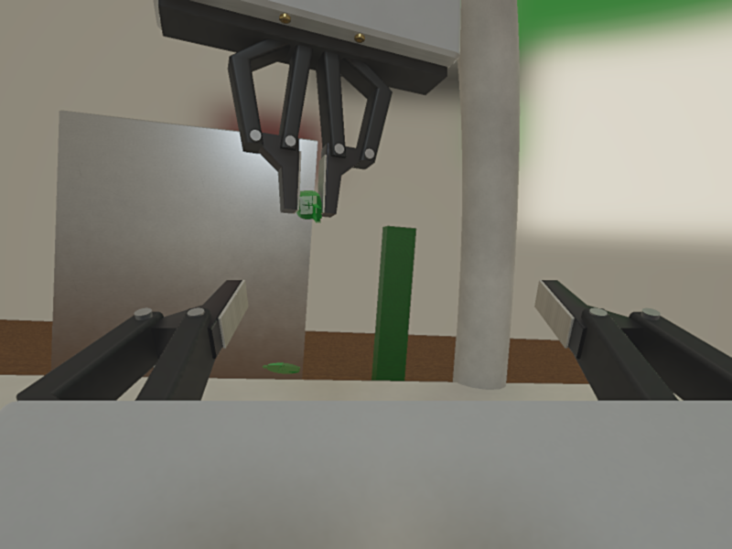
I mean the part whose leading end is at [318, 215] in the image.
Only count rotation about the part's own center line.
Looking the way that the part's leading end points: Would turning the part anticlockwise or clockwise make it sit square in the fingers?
Anticlockwise
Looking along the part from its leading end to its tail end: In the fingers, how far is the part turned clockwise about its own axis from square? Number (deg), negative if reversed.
-10
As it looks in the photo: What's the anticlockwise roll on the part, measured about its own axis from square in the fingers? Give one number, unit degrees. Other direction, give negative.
10
